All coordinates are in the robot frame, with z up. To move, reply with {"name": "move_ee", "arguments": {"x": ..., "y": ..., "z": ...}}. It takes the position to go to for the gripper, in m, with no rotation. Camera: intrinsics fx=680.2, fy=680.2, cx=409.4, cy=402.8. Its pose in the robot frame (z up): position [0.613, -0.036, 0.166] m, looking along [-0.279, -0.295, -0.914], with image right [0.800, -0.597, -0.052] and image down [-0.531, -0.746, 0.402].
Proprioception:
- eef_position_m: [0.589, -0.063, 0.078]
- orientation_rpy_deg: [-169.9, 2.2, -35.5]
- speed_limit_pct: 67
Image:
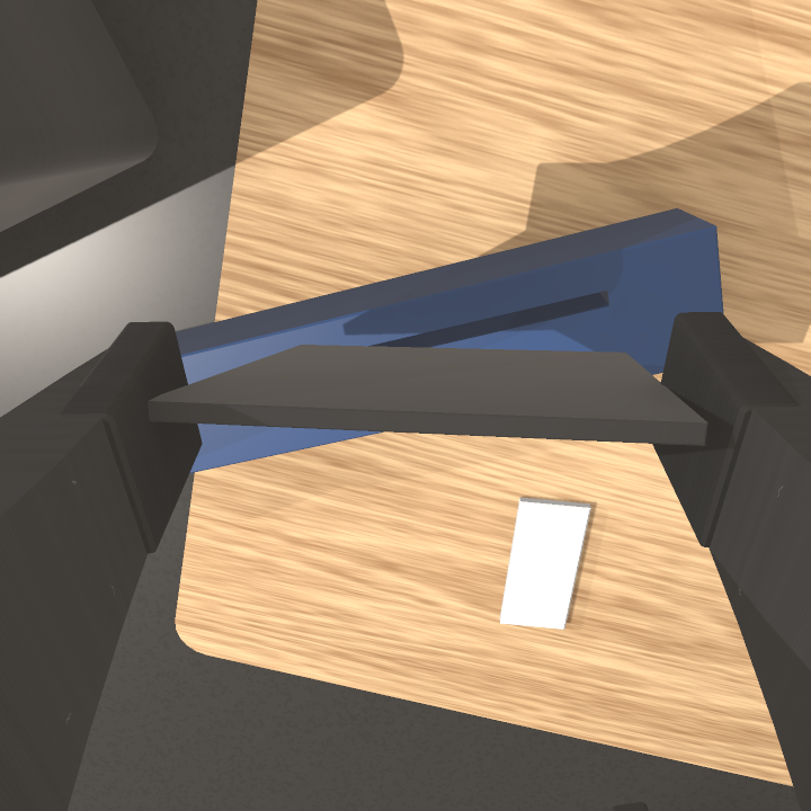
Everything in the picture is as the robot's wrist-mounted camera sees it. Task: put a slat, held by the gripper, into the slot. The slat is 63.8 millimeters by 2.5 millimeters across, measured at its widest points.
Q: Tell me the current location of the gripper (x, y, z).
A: [0.589, -0.063, 0.078]
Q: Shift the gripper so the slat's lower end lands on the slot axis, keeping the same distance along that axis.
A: {"name": "move_ee", "arguments": {"x": 0.589, "y": -0.063, "z": 0.078}}
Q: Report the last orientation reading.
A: [-169.9, 2.2, -35.5]
